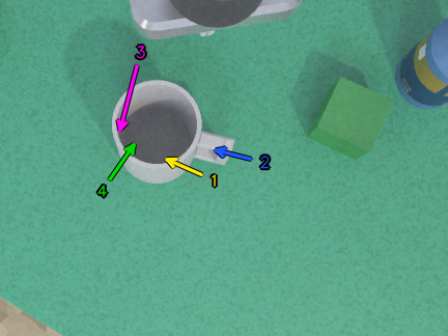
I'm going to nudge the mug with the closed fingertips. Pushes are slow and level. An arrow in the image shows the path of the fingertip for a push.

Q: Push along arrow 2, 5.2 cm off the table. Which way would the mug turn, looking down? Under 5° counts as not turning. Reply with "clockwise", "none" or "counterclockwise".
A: none
